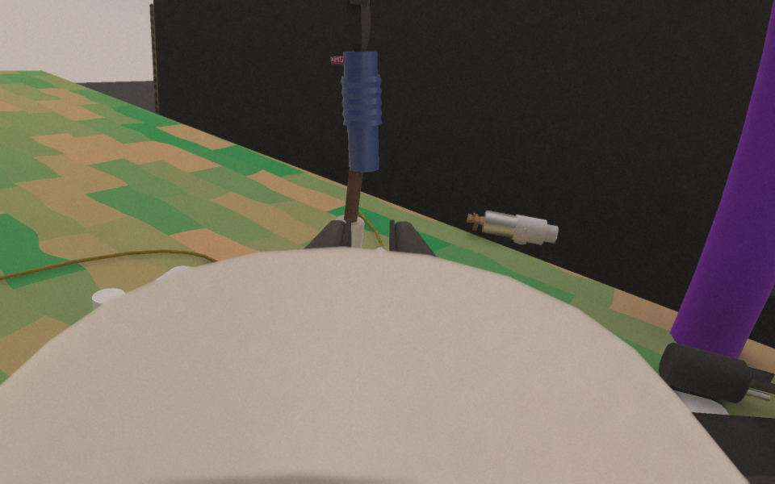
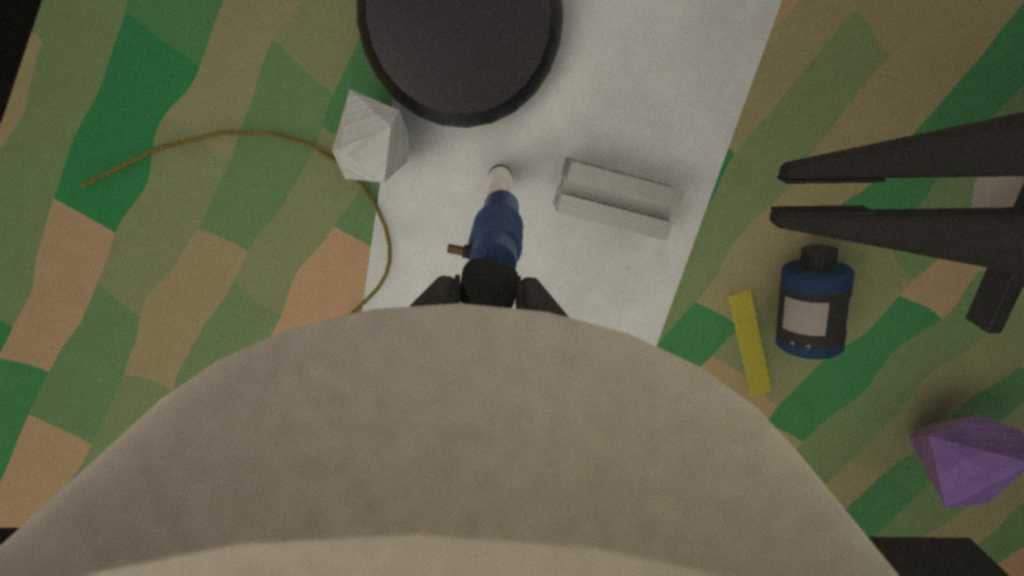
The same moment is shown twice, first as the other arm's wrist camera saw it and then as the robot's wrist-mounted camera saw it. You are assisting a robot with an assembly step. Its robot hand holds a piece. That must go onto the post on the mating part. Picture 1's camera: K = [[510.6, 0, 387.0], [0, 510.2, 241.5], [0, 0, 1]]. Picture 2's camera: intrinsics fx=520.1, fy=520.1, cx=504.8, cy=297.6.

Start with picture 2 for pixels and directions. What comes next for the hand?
Swing the piece's tail end 3.2 degrees to the right and 8.9 degrees toward the top of the picture, pivoting on its leading end. Shift the piece 0.8 mm to the left and 3.8 mm toward the bottom of the picture. Then guide it straight on.
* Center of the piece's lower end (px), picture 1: (364, 169)
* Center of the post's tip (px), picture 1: (356, 170)
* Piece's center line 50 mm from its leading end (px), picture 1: (360, 58)
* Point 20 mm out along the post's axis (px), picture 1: (360, 129)
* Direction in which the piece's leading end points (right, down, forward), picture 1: [0.02, 0.93, 0.37]
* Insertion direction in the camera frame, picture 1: [-0.14, 0.90, 0.42]
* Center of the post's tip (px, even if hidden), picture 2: (499, 215)
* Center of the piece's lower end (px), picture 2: (501, 207)
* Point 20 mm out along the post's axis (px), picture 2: (499, 226)
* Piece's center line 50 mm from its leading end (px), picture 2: (492, 260)
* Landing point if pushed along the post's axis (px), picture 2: (501, 206)
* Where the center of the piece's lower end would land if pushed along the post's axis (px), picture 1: (363, 171)
